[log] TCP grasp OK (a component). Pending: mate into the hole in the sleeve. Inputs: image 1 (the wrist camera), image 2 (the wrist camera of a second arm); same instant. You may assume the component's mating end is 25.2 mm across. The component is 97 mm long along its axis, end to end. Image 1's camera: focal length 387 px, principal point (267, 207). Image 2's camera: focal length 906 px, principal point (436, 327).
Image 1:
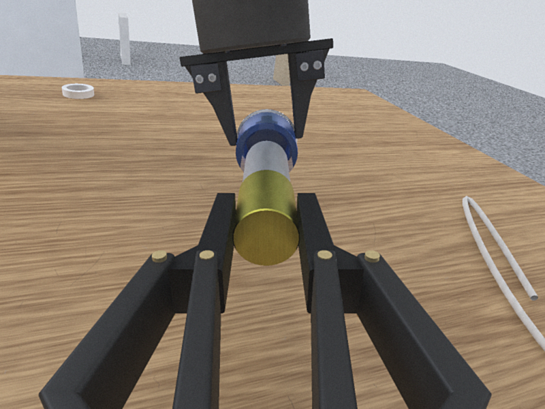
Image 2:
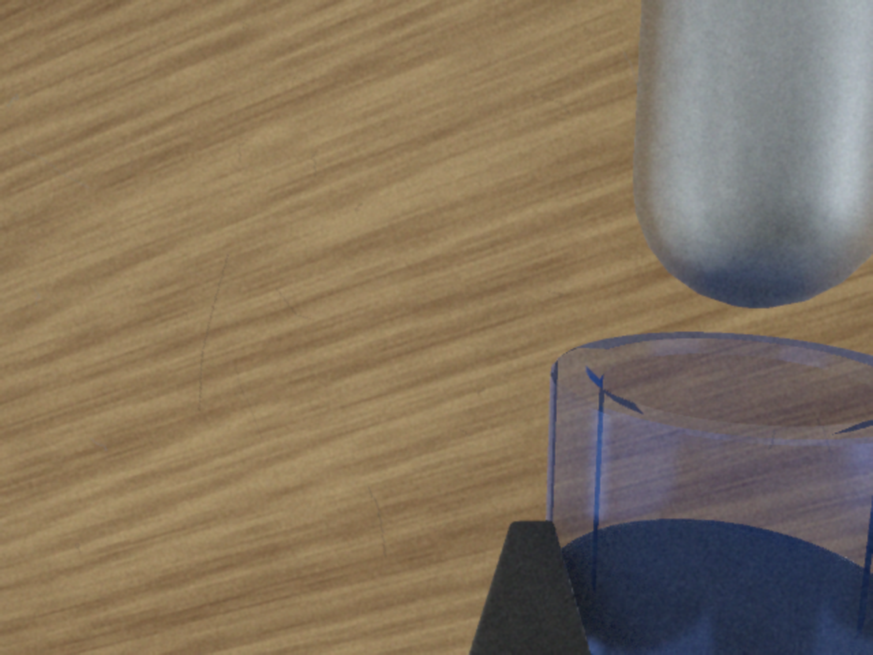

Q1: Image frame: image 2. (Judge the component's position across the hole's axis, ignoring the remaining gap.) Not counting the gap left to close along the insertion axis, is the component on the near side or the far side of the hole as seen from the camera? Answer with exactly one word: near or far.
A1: near

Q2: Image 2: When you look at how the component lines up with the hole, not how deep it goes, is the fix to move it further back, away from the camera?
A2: Yes
